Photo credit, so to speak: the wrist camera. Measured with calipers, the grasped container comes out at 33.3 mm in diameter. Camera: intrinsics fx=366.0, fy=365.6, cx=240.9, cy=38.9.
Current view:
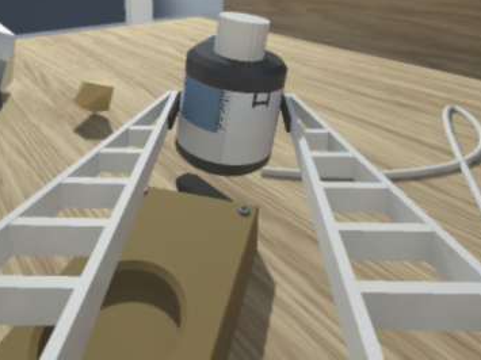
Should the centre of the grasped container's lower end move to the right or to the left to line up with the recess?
left
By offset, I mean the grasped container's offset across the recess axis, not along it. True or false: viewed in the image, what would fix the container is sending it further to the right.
False
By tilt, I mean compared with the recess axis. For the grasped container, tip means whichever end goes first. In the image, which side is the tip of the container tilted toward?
Left
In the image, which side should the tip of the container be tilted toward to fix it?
Right
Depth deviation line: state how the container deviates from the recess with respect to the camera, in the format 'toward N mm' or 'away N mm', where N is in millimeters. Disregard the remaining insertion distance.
away 18.6 mm
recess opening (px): (112, 320)
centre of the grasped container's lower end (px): (222, 151)
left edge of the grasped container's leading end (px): (180, 149)
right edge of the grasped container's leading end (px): (262, 152)
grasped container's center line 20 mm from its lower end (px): (231, 98)
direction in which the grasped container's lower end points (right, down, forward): [-0.16, 0.96, 0.21]
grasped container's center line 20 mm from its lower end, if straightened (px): (223, 97)
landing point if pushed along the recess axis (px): (221, 255)
